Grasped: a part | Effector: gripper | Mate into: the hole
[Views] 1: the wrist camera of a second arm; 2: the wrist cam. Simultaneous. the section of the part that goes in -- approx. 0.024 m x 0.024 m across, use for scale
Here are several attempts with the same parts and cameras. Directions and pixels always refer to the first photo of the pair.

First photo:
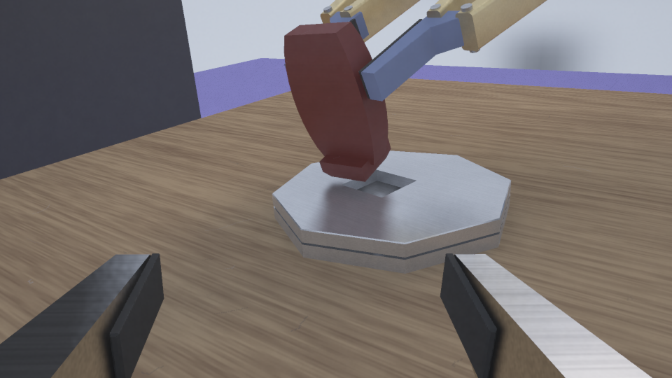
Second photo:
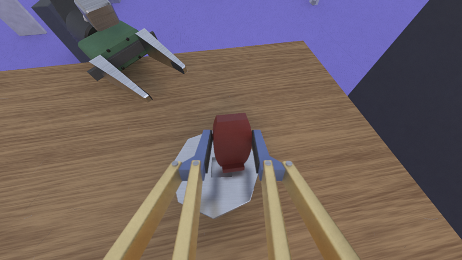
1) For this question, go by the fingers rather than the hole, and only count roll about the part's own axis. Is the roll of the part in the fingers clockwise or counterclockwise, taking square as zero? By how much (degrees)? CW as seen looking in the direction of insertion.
Counterclockwise, 9°
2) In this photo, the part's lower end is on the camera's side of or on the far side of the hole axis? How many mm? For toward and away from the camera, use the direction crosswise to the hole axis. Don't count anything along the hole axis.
Far side, 8 mm
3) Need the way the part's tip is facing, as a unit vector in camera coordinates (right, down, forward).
[0.27, 0.79, 0.55]

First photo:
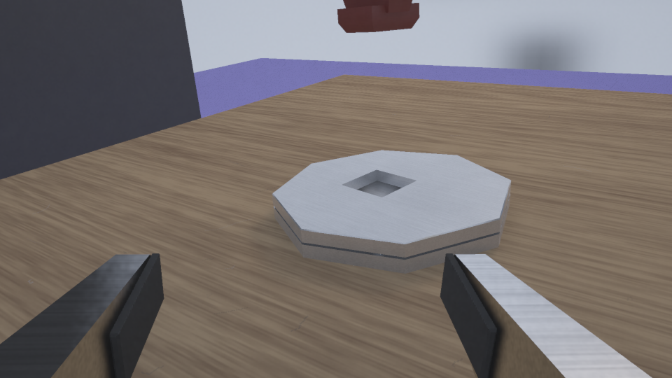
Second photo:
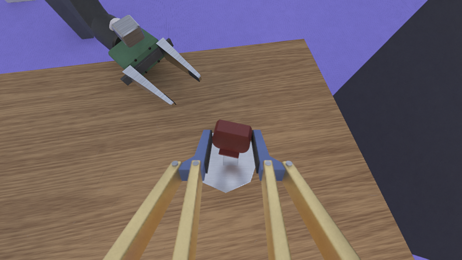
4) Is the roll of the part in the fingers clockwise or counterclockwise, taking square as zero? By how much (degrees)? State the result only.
Clockwise, 12°
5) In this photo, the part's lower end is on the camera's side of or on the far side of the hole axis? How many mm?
Far side, 2 mm
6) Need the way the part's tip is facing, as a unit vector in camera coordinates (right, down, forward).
[0.07, 0.94, 0.32]

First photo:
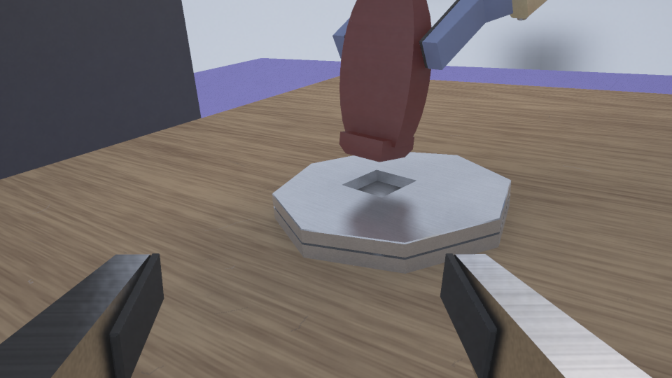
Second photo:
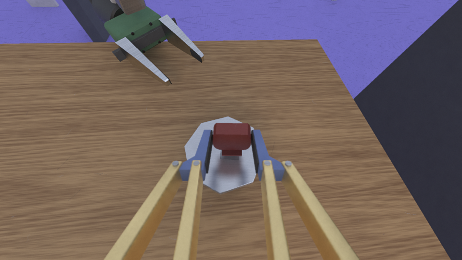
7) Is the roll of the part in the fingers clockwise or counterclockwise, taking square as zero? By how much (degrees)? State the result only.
Clockwise, 1°
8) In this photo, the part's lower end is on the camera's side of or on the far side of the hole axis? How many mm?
Far side, 2 mm
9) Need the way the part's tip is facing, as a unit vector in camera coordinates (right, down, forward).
[-0.08, 0.96, 0.28]

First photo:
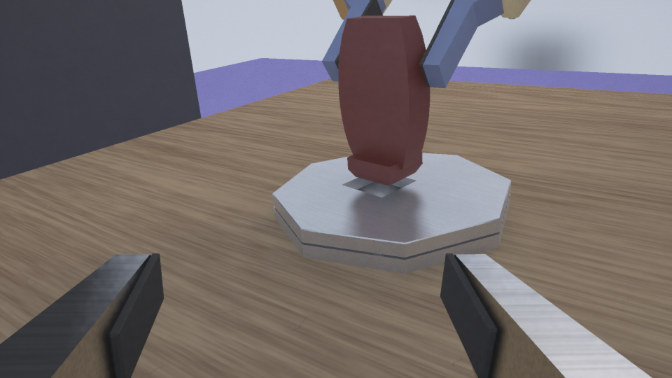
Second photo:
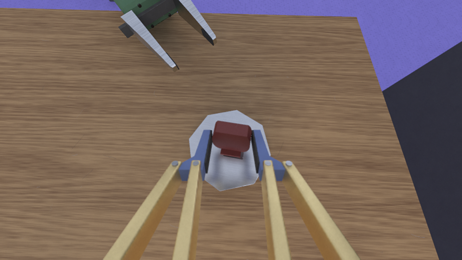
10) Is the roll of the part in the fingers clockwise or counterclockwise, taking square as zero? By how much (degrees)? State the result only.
Clockwise, 9°
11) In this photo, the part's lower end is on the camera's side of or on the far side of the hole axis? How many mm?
Camera's side, 2 mm
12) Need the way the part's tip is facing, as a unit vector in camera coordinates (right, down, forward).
[0.07, 0.92, 0.38]

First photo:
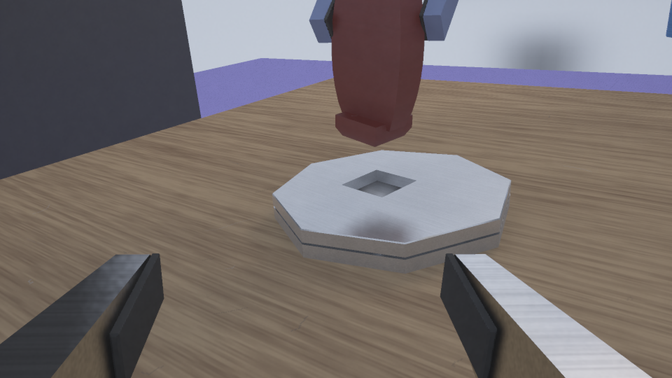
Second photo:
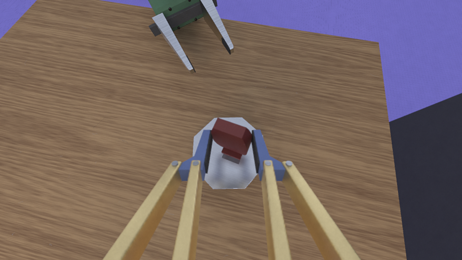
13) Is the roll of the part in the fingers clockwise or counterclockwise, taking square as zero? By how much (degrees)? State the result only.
Clockwise, 22°
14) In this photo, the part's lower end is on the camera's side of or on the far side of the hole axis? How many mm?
0 mm
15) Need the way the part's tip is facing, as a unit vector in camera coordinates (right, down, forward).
[0.00, 0.89, 0.45]

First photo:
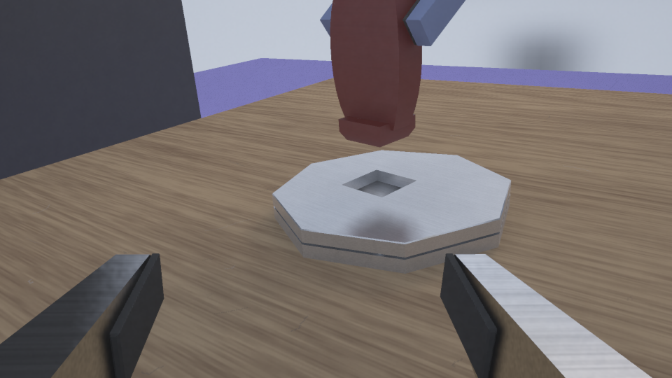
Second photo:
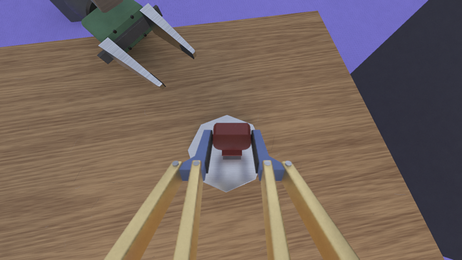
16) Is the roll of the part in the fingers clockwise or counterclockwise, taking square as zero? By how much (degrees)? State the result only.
0°
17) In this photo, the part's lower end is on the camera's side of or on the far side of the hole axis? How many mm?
0 mm
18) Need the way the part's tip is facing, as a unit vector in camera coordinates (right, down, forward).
[0.06, 0.92, 0.38]
